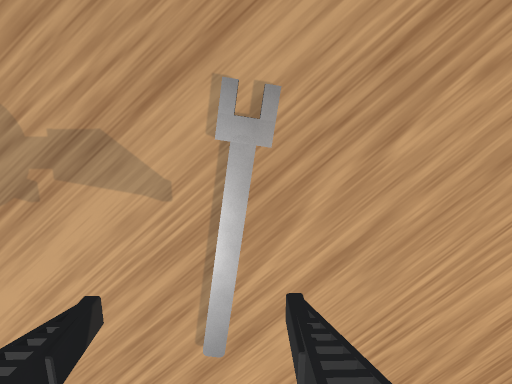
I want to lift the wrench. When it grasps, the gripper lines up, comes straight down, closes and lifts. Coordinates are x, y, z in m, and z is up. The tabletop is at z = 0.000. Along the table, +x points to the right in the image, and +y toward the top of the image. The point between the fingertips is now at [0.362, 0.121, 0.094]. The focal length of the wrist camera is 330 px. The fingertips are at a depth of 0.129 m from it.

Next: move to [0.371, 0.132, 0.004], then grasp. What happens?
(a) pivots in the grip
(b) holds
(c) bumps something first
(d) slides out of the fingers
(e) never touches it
b

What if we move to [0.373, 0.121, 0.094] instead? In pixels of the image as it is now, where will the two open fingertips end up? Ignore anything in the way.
[129, 309] and [311, 306]

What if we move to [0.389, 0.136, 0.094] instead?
[169, 271] and [355, 269]

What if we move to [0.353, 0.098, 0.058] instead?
[119, 307] and [258, 305]

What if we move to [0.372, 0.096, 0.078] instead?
[145, 336] and [301, 334]

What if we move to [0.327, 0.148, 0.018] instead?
[91, 193] and [212, 192]

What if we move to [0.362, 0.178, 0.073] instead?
[109, 155] and [282, 155]
